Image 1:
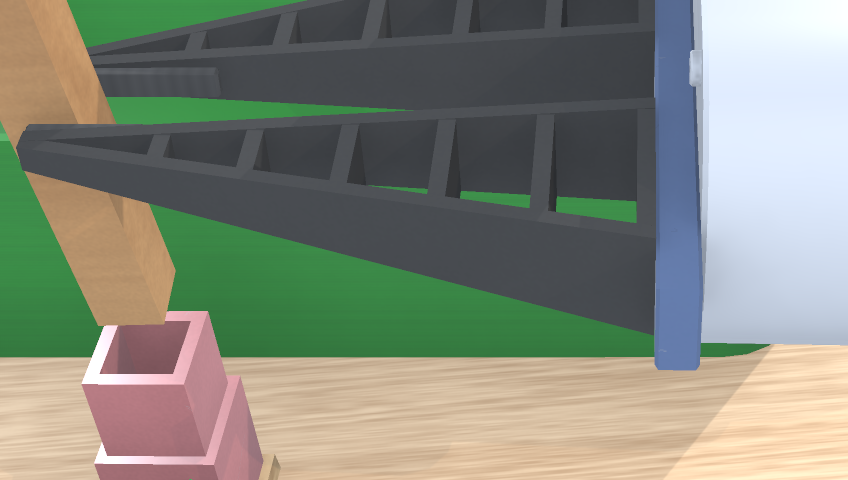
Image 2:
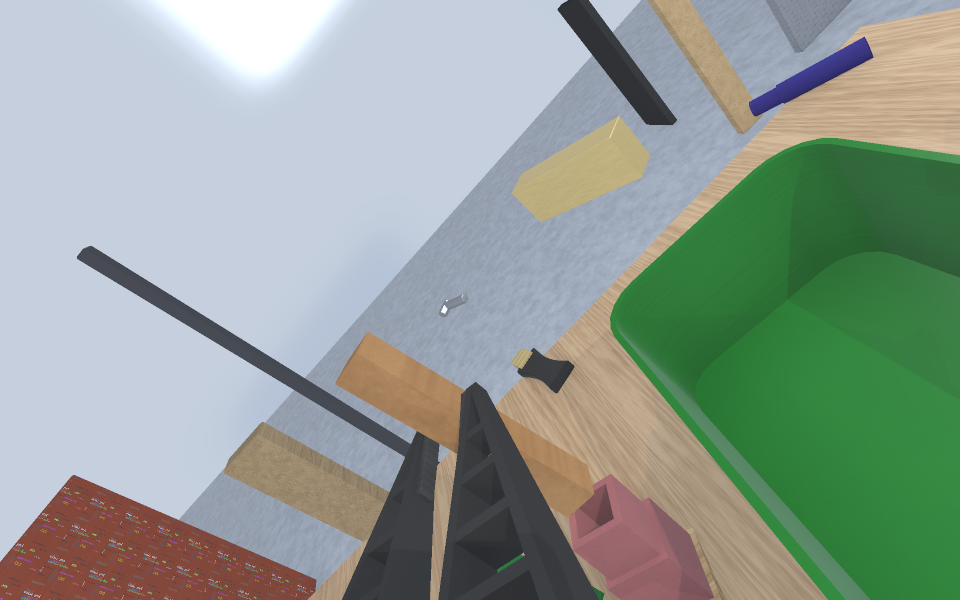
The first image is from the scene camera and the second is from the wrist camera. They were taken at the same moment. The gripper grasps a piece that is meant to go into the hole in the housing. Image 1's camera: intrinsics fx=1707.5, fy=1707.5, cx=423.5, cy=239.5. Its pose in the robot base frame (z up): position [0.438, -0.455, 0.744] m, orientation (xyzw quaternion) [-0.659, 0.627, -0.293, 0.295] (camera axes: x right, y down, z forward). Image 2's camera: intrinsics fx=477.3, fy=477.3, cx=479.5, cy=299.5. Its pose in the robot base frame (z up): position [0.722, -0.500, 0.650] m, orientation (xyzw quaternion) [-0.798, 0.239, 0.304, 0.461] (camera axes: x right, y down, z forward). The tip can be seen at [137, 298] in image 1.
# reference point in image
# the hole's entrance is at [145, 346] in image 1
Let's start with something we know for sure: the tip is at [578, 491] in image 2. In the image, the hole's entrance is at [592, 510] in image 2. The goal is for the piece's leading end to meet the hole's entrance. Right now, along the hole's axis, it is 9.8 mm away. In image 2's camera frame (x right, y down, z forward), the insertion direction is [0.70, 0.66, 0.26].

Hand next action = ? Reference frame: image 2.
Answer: Tilt the piece's rear end 9° up in the image and 5° towards the camera, pivoting on its tip. Shift the piece 2.0 mm down in the image and 1.4 mm away from the camera. Then guide it straight in.
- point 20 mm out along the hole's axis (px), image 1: [119, 265]
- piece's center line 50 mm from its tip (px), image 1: [53, 106]
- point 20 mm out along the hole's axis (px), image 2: [551, 476]
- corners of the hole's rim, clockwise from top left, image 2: [573, 503], [605, 483], [613, 518], [578, 539]
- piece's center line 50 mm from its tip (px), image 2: [448, 414]
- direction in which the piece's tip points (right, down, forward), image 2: [0.82, 0.54, 0.20]
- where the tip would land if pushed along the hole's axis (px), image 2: [598, 507]
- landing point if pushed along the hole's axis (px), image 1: [150, 337]
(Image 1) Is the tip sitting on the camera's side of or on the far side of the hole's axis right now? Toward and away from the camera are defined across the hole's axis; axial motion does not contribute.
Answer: far side
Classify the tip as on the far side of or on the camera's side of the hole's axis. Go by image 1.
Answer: far side
